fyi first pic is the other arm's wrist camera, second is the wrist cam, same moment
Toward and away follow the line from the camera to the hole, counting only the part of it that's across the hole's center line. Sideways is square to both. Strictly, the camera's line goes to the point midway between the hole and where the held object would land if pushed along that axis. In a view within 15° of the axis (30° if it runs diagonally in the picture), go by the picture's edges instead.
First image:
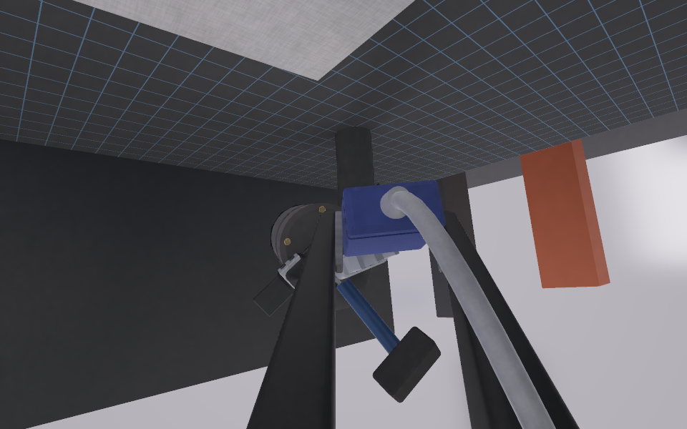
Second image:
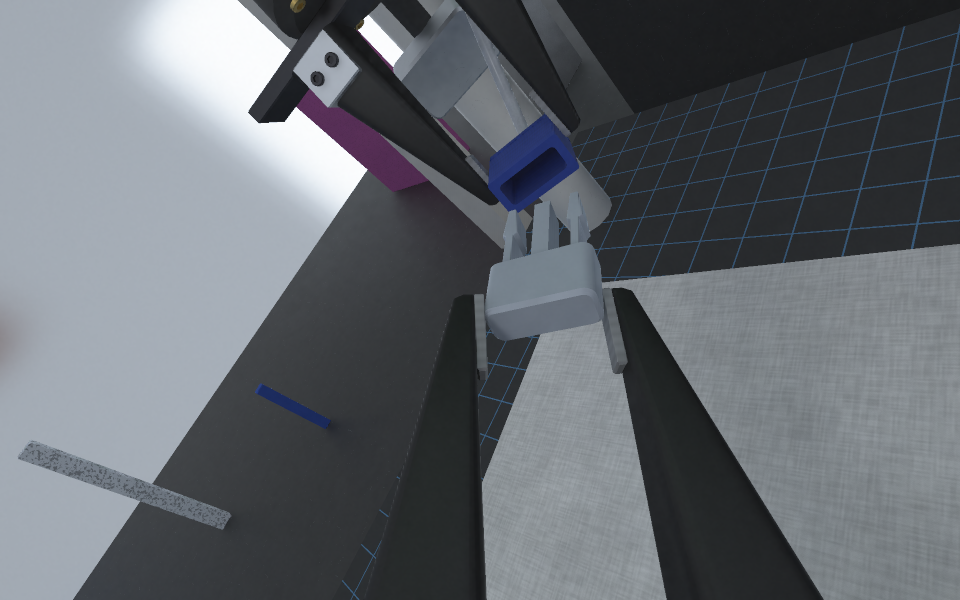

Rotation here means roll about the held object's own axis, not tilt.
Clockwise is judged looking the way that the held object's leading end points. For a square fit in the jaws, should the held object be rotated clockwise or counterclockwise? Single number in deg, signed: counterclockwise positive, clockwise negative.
-22
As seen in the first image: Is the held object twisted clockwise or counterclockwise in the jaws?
clockwise
